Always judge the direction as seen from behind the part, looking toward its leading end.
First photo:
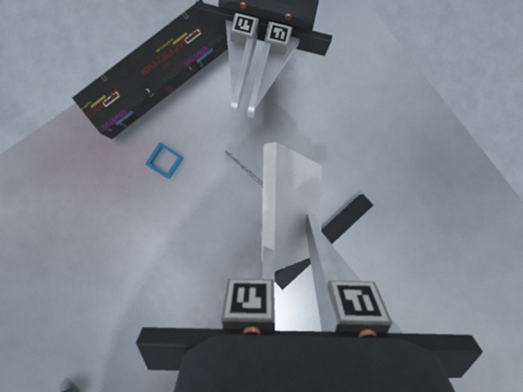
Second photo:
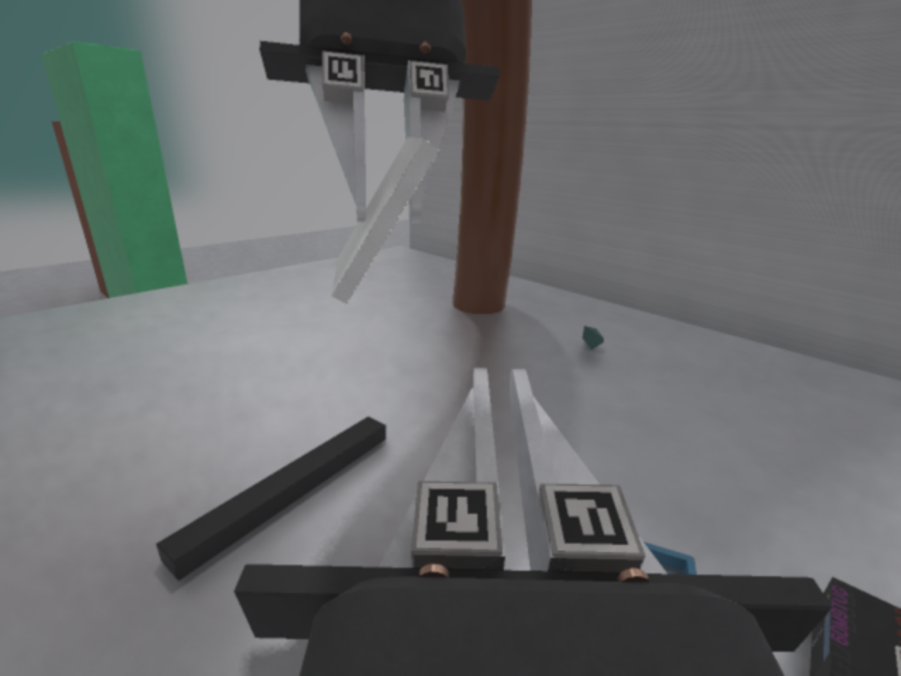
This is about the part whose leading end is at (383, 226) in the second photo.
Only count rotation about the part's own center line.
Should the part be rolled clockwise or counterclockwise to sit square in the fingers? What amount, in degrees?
Clockwise, 30°
